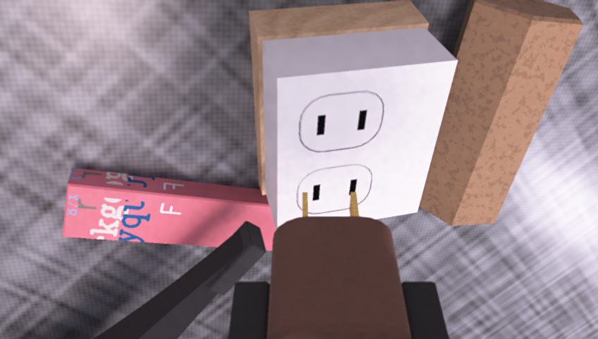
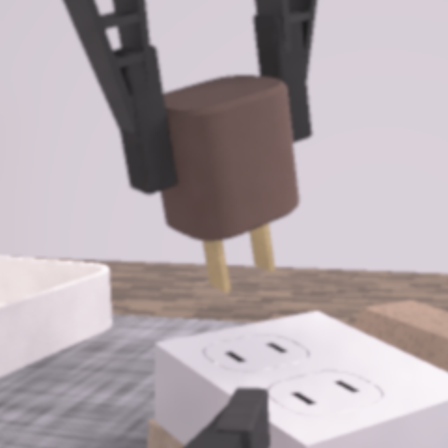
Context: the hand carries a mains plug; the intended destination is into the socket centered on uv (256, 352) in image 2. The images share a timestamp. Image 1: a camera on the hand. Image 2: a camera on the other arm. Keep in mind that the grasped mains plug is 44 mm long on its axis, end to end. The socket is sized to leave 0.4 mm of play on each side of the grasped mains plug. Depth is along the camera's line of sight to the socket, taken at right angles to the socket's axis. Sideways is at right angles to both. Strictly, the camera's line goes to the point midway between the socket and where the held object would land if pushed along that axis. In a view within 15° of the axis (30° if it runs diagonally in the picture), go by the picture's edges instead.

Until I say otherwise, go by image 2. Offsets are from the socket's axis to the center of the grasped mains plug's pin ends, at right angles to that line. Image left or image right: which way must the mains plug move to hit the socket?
Image right

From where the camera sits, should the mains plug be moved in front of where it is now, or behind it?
behind

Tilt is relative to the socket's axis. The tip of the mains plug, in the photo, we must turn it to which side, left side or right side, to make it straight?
left

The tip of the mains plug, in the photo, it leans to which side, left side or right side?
right

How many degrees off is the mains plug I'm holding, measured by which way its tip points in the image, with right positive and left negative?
11°

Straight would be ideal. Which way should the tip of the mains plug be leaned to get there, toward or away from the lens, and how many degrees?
Toward the lens, 9°

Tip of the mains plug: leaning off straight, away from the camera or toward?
Away

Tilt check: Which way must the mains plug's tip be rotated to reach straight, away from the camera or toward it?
The tip must be rotated 9° toward the camera.
